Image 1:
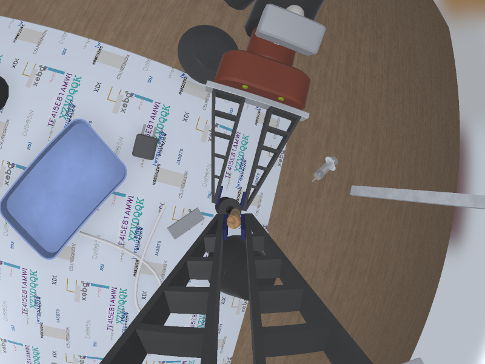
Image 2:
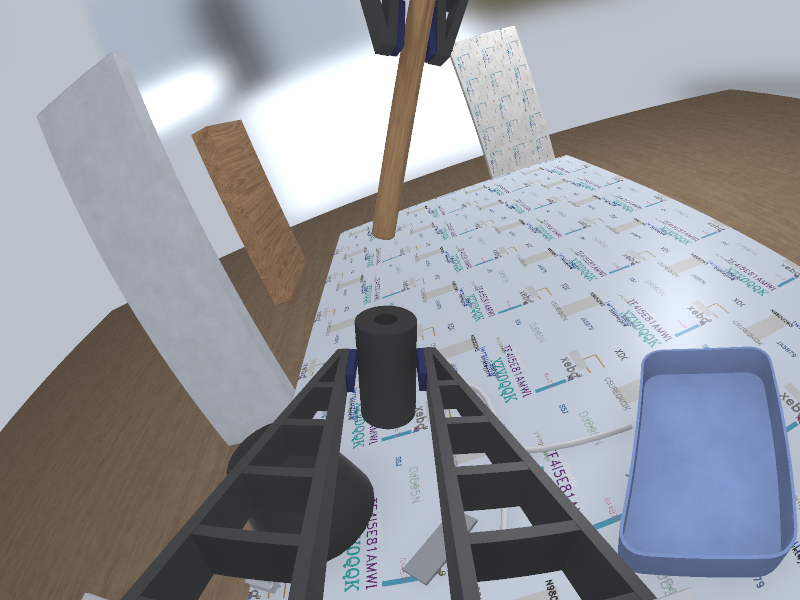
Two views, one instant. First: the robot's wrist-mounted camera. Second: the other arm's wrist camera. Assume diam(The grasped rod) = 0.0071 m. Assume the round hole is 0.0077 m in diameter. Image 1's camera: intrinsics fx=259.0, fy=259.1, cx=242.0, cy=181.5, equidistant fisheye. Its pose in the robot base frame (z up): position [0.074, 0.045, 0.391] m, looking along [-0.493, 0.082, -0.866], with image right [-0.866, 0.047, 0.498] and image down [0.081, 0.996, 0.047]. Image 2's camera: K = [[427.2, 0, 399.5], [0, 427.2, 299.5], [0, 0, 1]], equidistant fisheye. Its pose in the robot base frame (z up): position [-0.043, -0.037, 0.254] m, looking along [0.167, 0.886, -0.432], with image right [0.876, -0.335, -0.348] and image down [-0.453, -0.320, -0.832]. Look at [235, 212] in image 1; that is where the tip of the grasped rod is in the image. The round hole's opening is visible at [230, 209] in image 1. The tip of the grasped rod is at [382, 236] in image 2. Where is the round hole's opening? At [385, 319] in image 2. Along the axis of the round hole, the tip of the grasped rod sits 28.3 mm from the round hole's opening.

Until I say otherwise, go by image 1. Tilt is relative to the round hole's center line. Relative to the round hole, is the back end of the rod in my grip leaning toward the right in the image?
No

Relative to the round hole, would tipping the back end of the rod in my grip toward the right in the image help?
Yes

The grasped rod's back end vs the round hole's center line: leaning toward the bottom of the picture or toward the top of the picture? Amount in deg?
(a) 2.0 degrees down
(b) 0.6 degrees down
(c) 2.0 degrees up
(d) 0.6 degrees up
c

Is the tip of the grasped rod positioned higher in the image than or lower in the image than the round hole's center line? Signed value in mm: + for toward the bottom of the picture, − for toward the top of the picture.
0
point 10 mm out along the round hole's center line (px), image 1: [231, 210]
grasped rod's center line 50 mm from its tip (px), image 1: [234, 217]
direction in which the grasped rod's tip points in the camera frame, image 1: [-0.02, 0.06, 1.00]
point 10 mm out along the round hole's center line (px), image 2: [384, 291]
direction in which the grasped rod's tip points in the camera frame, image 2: [-0.16, 0.89, 0.42]
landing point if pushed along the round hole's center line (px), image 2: [384, 319]
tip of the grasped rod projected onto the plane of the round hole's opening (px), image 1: [230, 209]
